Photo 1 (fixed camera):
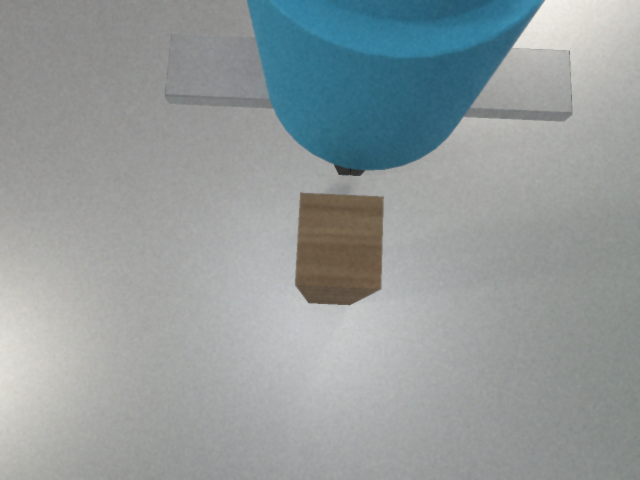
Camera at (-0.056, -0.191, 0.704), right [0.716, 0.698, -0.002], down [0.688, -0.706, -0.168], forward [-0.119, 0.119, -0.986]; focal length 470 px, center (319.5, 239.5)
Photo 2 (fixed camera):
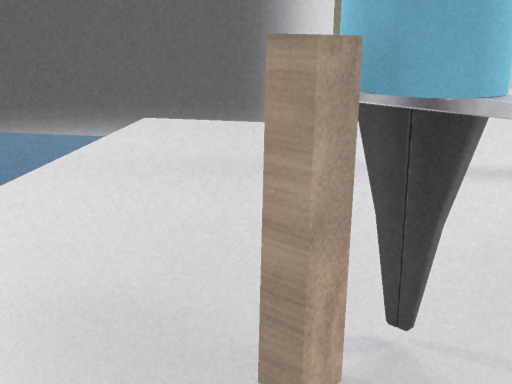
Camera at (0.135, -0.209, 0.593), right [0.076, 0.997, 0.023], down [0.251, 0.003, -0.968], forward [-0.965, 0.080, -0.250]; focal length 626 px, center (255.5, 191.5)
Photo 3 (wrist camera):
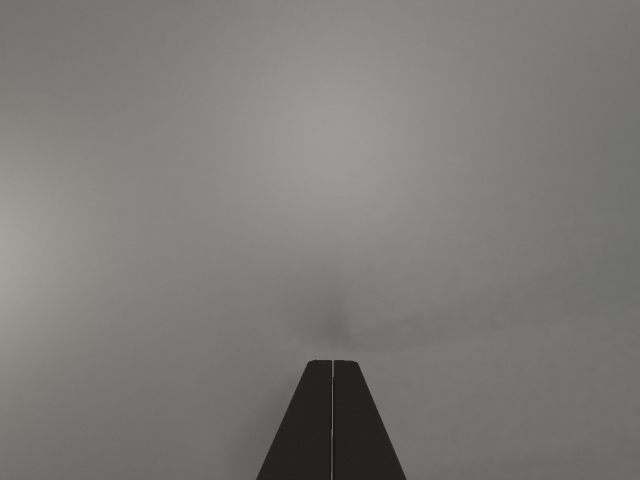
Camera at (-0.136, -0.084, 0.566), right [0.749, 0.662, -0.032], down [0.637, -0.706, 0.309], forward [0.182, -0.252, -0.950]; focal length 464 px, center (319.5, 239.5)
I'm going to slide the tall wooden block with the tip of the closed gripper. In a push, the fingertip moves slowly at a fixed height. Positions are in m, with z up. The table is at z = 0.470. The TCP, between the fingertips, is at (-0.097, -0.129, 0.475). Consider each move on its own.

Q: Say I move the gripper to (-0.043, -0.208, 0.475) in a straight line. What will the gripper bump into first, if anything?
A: The tall wooden block

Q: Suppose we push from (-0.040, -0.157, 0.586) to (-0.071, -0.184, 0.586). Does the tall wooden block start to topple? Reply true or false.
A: true

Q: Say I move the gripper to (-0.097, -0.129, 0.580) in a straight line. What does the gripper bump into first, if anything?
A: Nothing

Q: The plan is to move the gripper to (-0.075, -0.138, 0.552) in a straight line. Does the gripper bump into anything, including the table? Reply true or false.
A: false

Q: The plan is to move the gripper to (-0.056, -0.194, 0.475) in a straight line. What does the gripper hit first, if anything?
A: The tall wooden block
